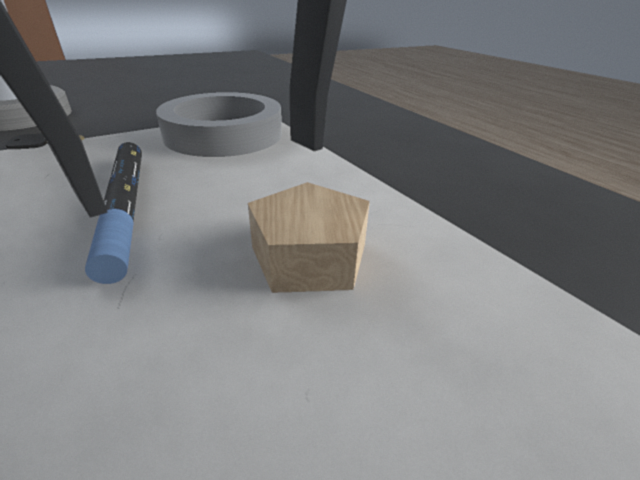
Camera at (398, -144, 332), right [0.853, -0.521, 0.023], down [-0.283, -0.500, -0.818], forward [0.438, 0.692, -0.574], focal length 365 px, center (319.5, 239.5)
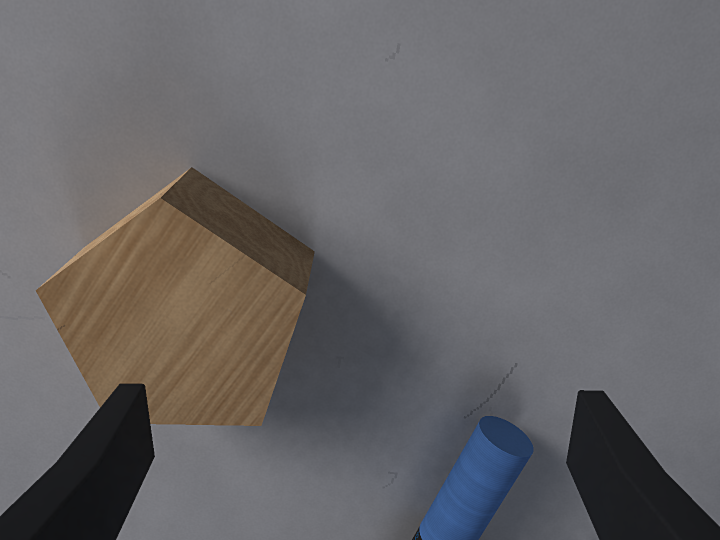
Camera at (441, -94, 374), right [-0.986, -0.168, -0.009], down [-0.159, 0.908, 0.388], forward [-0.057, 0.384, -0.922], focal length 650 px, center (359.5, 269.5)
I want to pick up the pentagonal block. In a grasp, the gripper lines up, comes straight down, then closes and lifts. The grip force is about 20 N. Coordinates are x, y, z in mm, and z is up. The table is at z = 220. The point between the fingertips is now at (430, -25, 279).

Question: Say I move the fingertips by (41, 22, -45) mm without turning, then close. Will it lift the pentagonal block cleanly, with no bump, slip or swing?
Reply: Yes.

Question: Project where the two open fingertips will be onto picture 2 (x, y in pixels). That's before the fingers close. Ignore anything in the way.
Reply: (37, 361) and (335, 366)
